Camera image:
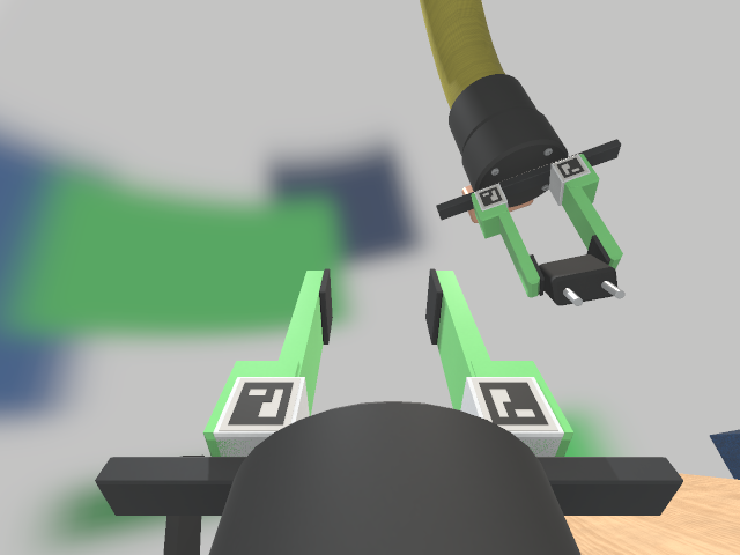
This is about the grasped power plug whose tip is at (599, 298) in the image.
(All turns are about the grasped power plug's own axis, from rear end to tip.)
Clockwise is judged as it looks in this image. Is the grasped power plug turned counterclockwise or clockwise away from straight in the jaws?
Clockwise
